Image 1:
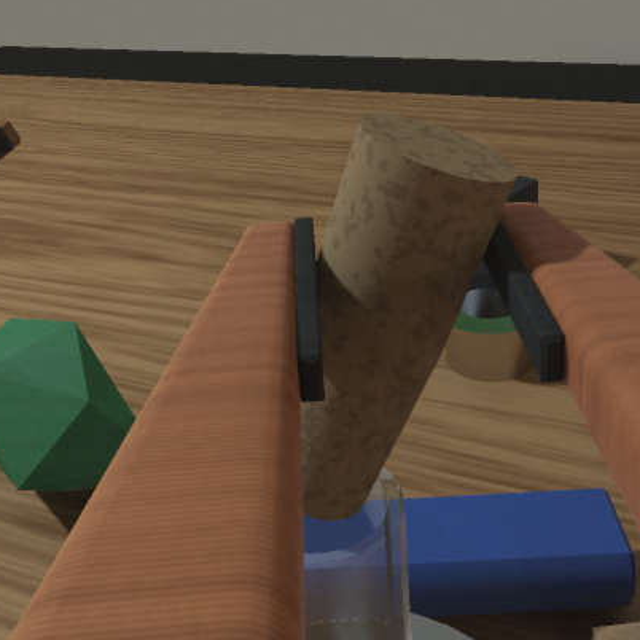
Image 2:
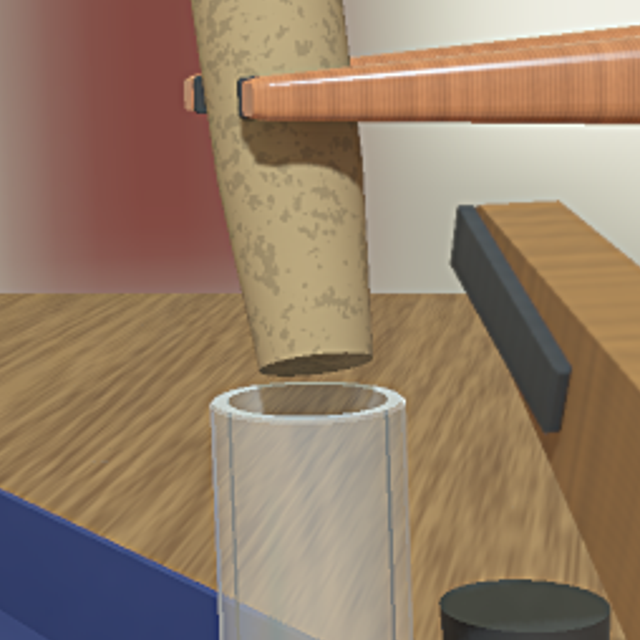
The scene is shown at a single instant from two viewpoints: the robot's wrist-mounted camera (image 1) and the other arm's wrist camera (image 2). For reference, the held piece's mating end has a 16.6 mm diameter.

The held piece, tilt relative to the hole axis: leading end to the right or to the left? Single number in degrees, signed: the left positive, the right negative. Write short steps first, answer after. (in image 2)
Leading end at (315, 364)
30 mm back along its center line: (281, 107)
If it were straight, that would be at (305, 91)
The difference has a component of 26.0 px to the left
At about 8.99 px/mm, that's 26.0 / 8.99 = 2.9 mm
Its tail end leans asin(2.9 / 30) = 6° that way, so its leading end points to the right
Answer: -6
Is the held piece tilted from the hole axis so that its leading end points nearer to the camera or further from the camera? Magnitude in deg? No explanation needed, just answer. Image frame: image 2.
nearer, 21°
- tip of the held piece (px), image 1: (315, 482)
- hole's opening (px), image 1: (317, 501)
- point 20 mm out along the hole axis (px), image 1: (304, 360)
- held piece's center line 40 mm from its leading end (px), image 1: (423, 186)
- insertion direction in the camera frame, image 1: [0.07, 0.94, 0.32]
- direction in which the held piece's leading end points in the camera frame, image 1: [-0.30, 0.91, 0.30]
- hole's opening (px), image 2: (307, 399)
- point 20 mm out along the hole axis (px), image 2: (300, 218)
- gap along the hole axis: 3.8 mm
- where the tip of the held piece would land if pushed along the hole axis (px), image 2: (317, 398)
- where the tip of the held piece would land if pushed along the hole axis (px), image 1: (317, 508)
